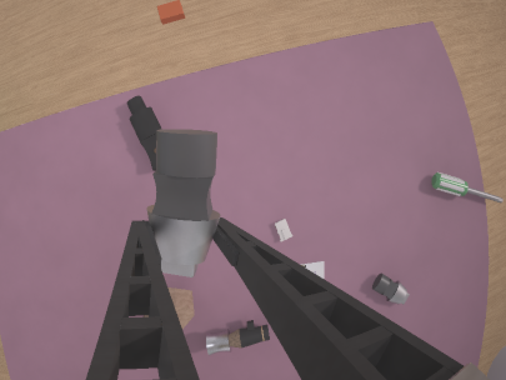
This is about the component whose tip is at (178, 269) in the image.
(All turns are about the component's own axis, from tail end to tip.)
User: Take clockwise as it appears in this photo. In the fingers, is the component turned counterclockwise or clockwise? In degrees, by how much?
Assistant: clockwise, 25°

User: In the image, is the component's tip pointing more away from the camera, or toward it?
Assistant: away

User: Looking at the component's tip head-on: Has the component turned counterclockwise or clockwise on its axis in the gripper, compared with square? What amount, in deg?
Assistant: counterclockwise, 25°

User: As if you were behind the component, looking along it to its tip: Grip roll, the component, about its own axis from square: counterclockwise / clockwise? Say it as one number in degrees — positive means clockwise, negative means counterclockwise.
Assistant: +25
